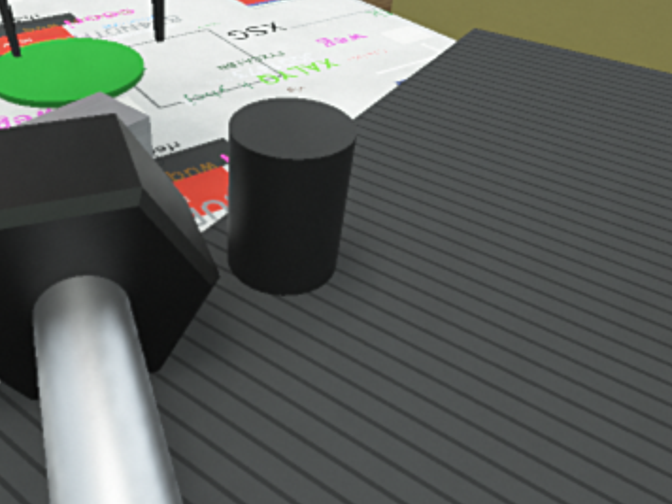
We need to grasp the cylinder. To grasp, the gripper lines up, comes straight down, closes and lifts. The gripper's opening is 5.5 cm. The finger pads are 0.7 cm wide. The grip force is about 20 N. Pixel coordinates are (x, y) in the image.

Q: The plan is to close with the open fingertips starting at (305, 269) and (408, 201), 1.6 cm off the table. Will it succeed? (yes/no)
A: no
